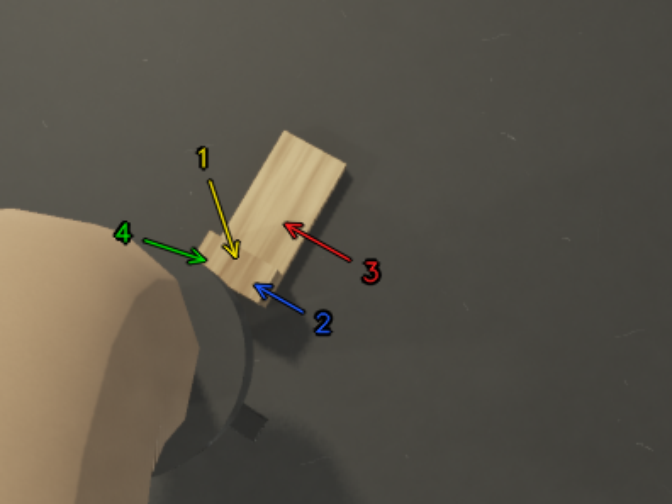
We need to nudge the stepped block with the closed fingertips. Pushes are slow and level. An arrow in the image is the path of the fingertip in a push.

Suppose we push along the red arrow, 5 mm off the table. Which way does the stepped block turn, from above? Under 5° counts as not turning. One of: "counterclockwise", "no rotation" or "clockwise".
counterclockwise
